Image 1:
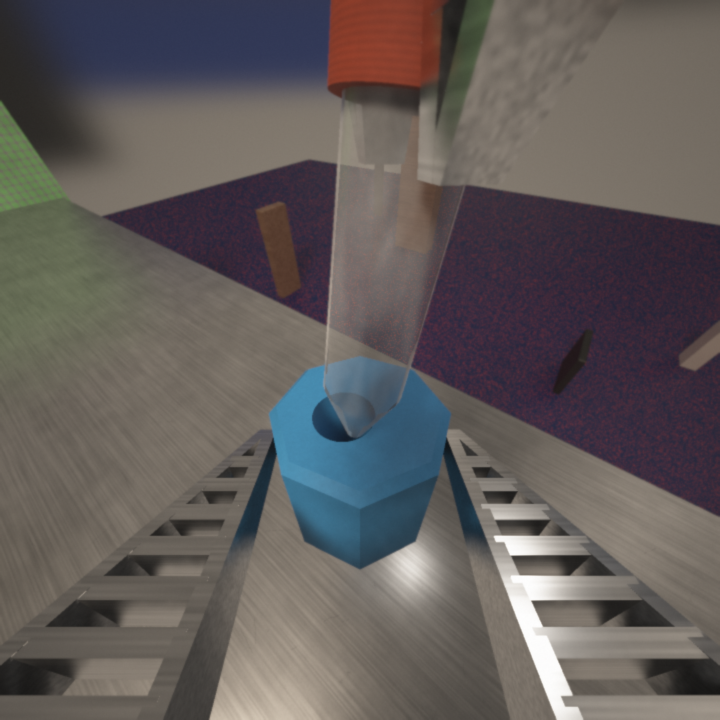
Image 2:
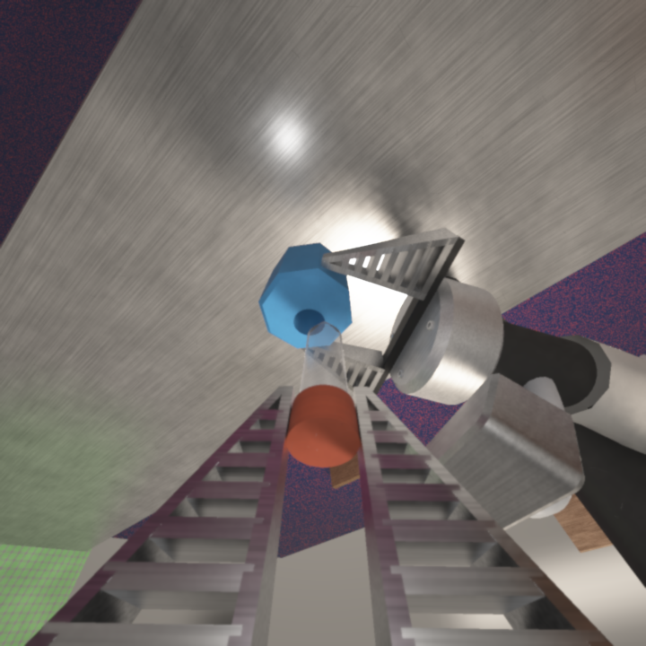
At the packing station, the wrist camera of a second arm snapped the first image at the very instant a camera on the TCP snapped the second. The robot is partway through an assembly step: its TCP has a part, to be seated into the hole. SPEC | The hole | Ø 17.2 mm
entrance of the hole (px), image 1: (343, 415)
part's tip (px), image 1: (354, 430)
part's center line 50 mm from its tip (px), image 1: (398, 190)
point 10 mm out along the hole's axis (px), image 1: (342, 388)
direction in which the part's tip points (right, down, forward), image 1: [-0.13, 0.79, 0.60]
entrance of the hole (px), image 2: (309, 322)
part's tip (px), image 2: (324, 324)
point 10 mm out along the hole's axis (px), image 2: (308, 333)
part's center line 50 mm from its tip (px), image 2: (323, 390)
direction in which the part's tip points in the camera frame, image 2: [0.01, -0.45, 0.89]
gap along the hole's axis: 3.6 mm
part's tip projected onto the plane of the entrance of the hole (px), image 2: (324, 321)
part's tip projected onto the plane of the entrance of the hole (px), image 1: (355, 439)
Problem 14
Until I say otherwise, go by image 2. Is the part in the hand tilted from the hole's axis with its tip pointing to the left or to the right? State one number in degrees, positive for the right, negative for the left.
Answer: +1
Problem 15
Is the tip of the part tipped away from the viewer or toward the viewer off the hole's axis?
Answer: away
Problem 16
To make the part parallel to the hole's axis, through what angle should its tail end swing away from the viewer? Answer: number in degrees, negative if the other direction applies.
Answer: +8
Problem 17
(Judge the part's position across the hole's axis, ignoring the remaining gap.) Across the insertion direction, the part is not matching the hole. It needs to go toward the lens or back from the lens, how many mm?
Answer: Back from the lens, 1.6 mm.
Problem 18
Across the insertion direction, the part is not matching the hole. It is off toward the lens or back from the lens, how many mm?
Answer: Toward the lens, 1.6 mm.
